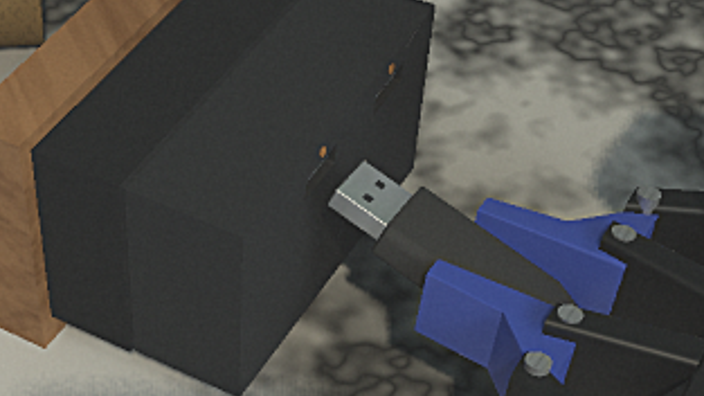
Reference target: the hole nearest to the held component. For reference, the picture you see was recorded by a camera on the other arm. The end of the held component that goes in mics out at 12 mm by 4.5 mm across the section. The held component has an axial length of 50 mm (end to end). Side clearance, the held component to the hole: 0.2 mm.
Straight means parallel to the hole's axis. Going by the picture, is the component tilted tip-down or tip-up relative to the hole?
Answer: tip-up
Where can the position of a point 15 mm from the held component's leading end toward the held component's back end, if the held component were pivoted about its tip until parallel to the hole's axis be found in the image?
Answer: (415, 209)
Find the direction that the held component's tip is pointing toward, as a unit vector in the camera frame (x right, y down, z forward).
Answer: [-0.80, -0.59, 0.13]
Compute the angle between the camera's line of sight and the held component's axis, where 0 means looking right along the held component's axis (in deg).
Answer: 84 deg
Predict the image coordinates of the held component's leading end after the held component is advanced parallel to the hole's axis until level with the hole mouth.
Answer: (320, 172)
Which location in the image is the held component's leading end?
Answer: (345, 182)
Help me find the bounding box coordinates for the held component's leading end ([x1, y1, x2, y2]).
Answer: [326, 159, 363, 205]
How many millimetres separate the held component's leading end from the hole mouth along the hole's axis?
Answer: 5.5 mm
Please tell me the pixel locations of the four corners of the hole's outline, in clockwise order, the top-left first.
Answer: (336, 144), (334, 163), (304, 200), (306, 181)
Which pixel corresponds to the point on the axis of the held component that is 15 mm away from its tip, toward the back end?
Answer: (408, 227)
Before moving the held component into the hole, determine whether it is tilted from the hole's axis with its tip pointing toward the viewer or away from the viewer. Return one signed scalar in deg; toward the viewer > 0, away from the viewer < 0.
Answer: 11
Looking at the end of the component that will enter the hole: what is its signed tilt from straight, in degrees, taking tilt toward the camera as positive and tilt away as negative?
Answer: 11°
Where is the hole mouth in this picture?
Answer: (320, 172)
